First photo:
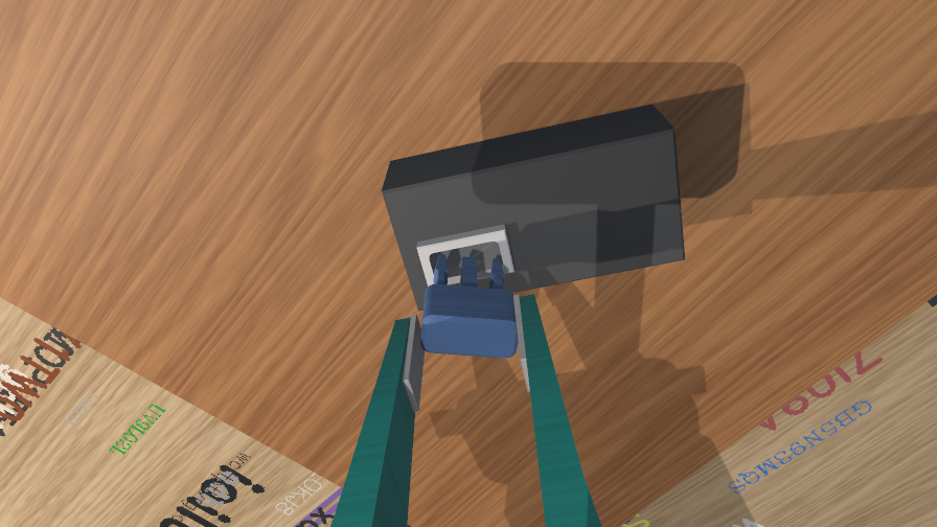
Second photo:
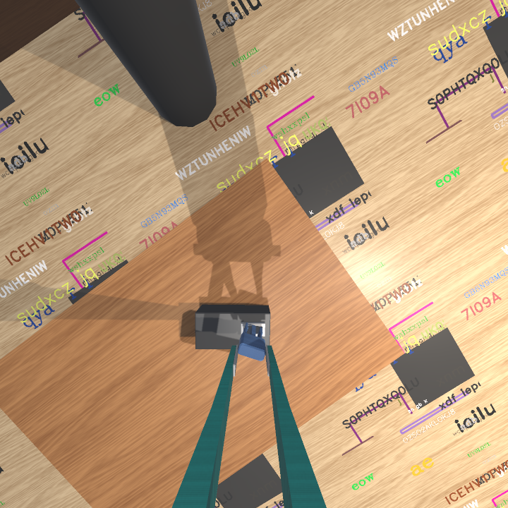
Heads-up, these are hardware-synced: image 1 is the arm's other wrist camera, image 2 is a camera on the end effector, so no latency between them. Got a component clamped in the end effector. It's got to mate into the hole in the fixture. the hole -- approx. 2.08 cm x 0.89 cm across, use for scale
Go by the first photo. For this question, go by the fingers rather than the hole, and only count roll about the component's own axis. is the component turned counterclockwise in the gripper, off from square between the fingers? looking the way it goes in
no
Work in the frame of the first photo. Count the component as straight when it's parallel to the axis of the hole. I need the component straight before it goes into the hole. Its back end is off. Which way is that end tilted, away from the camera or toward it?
Toward the camera.
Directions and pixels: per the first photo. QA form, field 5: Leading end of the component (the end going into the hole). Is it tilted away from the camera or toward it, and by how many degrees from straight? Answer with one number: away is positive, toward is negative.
3°
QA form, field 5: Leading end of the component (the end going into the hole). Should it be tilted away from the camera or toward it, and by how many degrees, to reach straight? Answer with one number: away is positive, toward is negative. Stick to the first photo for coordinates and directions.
-3°
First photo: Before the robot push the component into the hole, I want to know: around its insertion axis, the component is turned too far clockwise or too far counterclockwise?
Too far clockwise
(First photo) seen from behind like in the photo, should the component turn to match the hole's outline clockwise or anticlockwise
anticlockwise
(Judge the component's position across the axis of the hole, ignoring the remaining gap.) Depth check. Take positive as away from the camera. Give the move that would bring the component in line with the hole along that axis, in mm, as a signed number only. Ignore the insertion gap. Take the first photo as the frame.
-2.3
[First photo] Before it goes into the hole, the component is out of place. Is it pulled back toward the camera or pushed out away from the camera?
Pushed out
